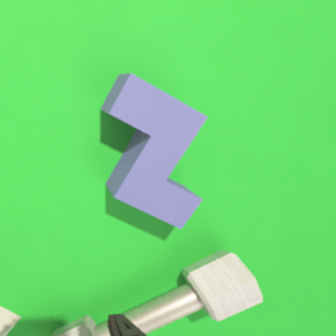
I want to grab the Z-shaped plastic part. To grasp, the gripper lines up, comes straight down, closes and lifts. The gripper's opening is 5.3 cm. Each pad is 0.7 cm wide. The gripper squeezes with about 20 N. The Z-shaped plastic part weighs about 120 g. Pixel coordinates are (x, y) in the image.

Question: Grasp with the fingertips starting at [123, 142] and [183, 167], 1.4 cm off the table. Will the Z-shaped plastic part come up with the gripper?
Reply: Yes.
